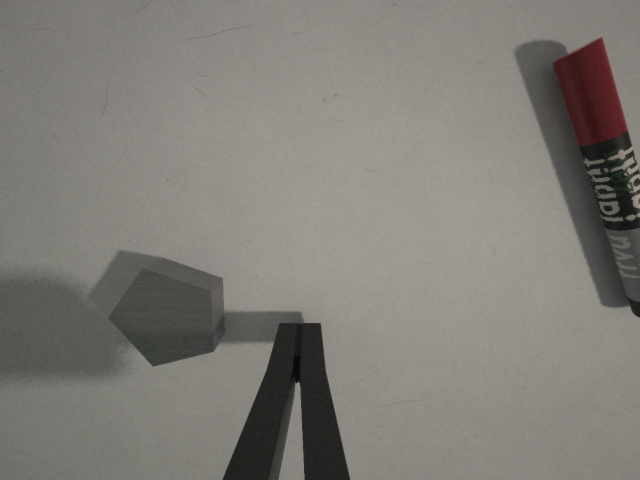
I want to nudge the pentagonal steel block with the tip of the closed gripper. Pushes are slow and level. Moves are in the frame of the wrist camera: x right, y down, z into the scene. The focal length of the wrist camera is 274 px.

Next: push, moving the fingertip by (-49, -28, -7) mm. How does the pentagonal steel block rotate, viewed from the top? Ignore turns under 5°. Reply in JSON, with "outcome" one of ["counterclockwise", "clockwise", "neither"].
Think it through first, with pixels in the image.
The push goes from (300, 336) to (205, 286).
In the image, it goes mostly left.
The center of mass is at (174, 311).
The push's line passes above the center of mass.
Pushing left, above the center of mass, turns it counterclockwise.
Answer: {"outcome": "counterclockwise"}

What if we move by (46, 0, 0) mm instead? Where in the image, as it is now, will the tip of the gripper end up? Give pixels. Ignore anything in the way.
(383, 336)

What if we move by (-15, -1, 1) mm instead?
(273, 333)

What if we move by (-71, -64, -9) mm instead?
(160, 218)
